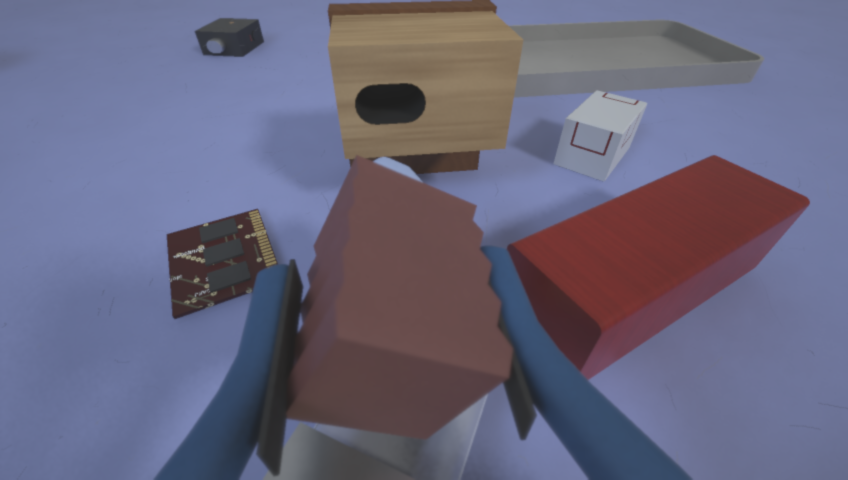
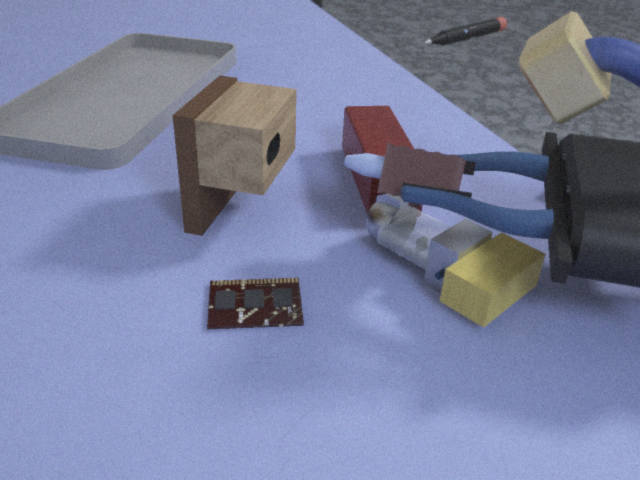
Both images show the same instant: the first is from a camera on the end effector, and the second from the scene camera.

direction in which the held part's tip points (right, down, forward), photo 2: [-0.94, -0.22, 0.25]
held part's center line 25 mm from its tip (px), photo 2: (393, 170)
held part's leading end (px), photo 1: (393, 170)
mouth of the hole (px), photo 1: (390, 104)
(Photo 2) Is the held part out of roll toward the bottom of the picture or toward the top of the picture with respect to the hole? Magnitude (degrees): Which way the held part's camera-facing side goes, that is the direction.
28° up
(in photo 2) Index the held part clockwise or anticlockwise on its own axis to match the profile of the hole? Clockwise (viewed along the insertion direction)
anticlockwise
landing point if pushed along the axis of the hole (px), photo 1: (383, 102)
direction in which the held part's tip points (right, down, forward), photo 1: [-0.05, -0.68, 0.73]
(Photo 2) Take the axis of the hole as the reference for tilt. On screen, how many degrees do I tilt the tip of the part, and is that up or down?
2°, down
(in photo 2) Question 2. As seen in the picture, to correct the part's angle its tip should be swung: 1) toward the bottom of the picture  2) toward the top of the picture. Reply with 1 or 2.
1
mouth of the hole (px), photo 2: (273, 148)
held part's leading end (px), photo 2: (347, 160)
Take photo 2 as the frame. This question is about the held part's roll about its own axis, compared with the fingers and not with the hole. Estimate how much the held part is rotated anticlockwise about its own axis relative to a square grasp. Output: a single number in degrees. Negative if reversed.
-28
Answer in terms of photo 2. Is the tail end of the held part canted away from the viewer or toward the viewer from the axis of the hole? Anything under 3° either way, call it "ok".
toward
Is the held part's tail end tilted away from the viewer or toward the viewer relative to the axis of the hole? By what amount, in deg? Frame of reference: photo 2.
4° toward
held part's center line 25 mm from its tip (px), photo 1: (392, 237)
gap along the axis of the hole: 41.0 mm
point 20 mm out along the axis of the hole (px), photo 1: (395, 133)
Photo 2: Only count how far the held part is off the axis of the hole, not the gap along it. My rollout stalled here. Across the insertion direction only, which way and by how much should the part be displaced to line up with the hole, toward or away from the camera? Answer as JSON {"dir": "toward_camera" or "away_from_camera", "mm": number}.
{"dir": "away_from_camera", "mm": 2.3}
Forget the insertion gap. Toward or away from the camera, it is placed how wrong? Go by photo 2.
Too much toward the camera
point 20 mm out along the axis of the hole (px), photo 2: (309, 154)
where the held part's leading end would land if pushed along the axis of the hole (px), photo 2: (272, 149)
